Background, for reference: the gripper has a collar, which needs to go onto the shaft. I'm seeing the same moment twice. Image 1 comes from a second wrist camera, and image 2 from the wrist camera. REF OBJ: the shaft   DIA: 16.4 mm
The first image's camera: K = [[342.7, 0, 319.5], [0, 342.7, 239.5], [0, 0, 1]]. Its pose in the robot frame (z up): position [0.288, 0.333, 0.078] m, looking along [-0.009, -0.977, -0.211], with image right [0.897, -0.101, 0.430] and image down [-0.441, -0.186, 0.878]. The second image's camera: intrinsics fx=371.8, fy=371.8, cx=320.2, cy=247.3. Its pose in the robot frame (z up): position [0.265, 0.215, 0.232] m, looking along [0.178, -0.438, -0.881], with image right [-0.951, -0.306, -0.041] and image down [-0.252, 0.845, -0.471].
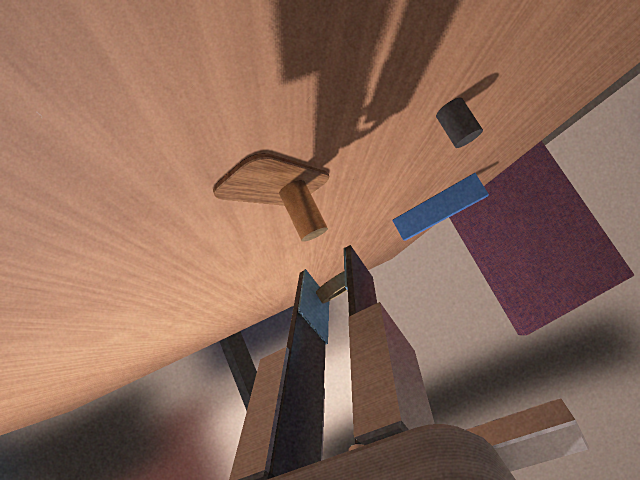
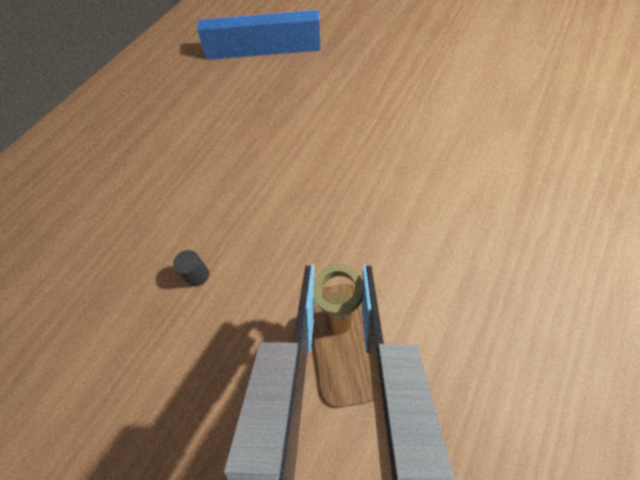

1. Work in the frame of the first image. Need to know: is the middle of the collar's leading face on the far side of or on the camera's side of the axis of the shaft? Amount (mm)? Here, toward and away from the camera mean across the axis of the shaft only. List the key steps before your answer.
The first image: leading end at [335, 280], shaft at [314, 234]
The second image: leading end at [339, 292], shaft at [338, 305]
Let g be the gap along the axis, d the offset away from the first image's camera, and s the offset to the right in the first image
s ≈ -0.9 mm
In the first image it looks 26.4 mm out along the axis: 0.97 g + 0.23 d = 26.4
In the second image it looks 6.5 mm out along the axis: 0.33 g + 0.9 d + 0.28 s = 6.5
Solving: g = 27.9 mm, d = -2.7 mm
Answer: 2.7 mm to the camera's side
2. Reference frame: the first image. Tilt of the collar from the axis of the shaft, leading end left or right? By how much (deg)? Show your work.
Leading end at [335, 280]
10 mm back along its center line: [345, 296]
If it were straight, that would be at [343, 297]
The difference has a component of 2.3 px right
At about 1.91 px/mm, that's 2.3 / 1.91 = 1.2 mm
Its tail end leans asin(1.2 / 10) = 7° that way, so its leading end points left
Answer: 7° left
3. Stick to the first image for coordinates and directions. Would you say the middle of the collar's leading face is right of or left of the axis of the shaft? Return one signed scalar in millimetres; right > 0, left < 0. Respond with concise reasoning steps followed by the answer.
Leading end at [335, 280], shaft at [314, 234]
Gap along the axis ≈ 27.8 mm
Pushed straight on, it lands at [312, 234]
Its miss has a component of 1.6 px left
Scale that way ≈ 1.81 px/mm
Offset = 1.6 / 1.81 = 0.9 mm
Answer: -0.9
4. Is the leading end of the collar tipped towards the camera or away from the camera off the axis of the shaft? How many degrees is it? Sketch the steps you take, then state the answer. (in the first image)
If it were straight, the collar would be seen about 85° from end-on
It's seen about 82° from end-on
Its tail end leans 85 - 82 = 3° towards the camera, so its leading end points away from the camera
Answer: 3° away
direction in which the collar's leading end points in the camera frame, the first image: [-0.53, -0.81, 0.26]
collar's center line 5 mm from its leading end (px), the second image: [337, 288]
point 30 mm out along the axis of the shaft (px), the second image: [339, 285]
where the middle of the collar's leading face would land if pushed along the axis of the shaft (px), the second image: [338, 310]
